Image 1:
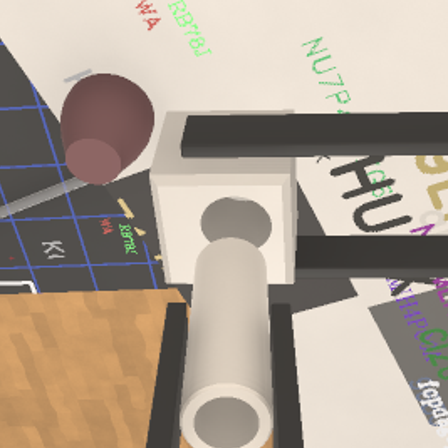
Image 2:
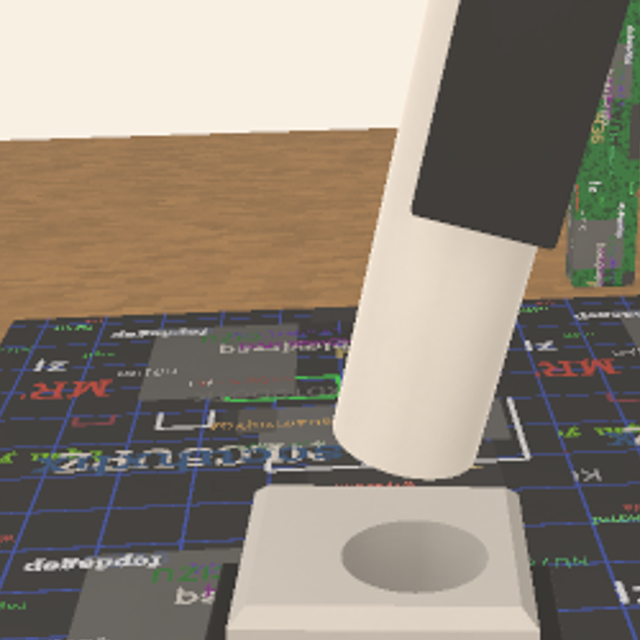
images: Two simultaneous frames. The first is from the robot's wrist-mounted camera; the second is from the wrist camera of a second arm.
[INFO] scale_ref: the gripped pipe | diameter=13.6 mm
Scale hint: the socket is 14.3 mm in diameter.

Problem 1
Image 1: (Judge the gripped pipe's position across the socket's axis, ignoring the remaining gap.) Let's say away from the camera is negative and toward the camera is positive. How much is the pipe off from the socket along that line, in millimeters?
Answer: -1.1 mm

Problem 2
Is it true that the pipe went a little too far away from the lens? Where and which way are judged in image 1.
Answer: Yes

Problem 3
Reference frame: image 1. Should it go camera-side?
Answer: Yes.

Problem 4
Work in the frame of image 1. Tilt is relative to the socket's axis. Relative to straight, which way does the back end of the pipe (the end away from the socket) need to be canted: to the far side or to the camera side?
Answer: Far side

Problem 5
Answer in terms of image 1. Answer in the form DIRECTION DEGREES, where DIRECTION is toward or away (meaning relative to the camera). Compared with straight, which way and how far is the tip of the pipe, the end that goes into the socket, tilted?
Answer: away 13

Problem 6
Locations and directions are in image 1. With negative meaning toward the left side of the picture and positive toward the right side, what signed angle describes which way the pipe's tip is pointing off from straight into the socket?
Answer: -3°
